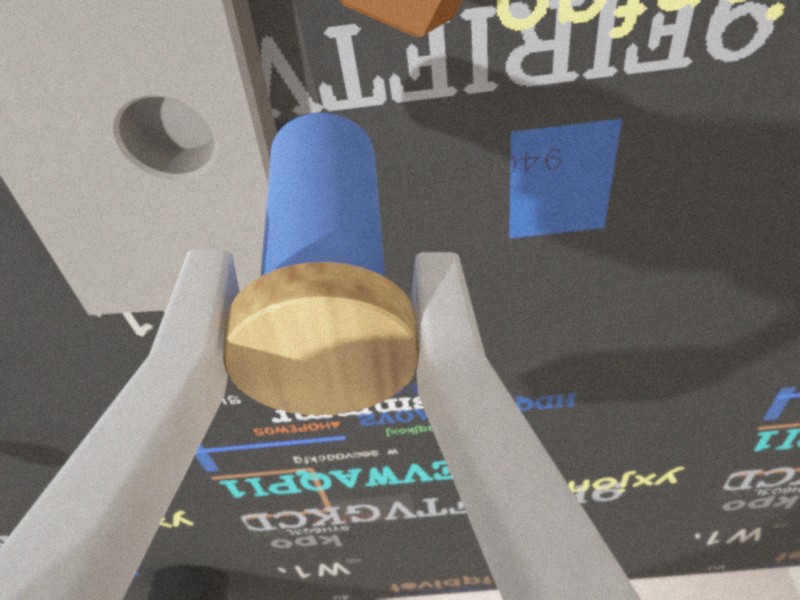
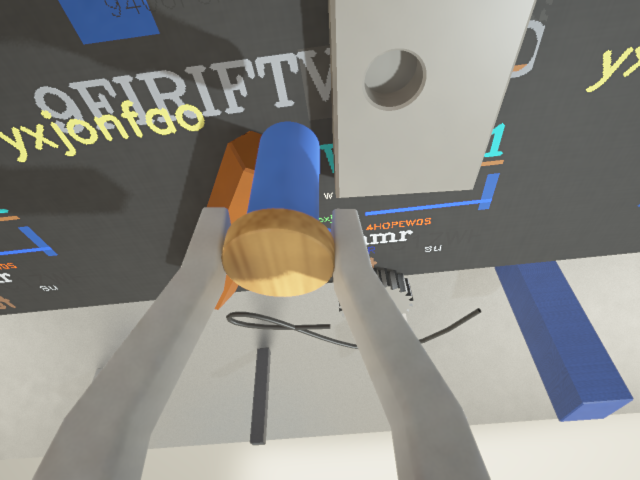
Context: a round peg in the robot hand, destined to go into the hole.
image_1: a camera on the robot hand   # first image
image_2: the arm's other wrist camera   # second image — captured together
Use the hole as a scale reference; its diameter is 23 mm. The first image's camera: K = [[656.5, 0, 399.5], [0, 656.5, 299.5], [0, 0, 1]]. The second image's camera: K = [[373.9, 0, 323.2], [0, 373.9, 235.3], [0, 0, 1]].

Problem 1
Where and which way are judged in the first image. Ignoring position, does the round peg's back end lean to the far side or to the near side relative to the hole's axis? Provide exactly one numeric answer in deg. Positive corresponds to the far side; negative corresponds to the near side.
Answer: -1
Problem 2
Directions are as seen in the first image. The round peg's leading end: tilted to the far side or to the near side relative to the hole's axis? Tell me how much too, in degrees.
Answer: far side, 1°
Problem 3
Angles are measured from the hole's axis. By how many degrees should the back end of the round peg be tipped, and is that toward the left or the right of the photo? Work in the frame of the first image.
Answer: 2°, toward the left.
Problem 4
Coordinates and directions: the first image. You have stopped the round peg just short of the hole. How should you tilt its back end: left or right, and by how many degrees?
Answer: Left, 2°
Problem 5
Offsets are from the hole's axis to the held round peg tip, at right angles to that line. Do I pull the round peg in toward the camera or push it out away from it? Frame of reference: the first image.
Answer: Push it out away from the camera, 25.0 mm.
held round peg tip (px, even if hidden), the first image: [323, 152]
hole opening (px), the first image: [166, 140]
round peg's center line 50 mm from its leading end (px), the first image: [323, 333]
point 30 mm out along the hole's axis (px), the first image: [140, 220]
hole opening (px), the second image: [394, 81]
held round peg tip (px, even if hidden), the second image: [290, 144]
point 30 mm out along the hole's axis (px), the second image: [408, 124]
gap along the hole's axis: 23.1 mm
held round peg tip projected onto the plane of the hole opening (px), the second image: [291, 111]
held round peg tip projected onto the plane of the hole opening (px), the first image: [326, 93]
